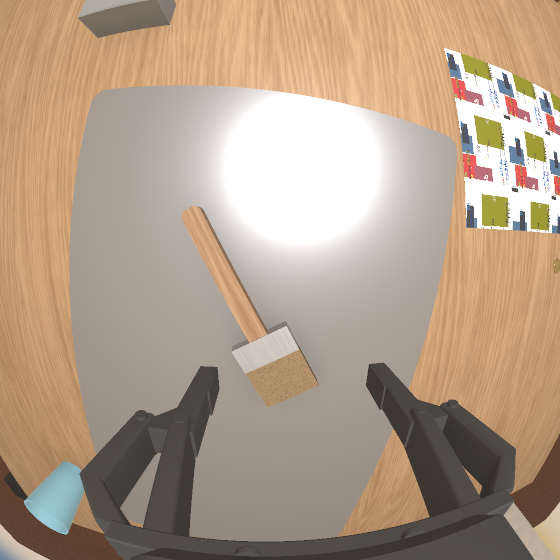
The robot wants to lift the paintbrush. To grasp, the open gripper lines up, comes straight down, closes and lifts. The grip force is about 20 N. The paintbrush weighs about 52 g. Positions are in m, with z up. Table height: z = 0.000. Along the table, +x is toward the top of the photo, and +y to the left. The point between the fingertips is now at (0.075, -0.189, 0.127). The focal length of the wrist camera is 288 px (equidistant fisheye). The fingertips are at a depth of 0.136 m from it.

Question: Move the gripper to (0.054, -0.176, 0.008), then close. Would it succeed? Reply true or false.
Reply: true

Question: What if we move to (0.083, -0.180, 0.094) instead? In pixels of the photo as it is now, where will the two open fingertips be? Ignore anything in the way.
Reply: (210, 337) and (336, 337)

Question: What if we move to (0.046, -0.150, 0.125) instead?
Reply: (157, 415) and (289, 422)
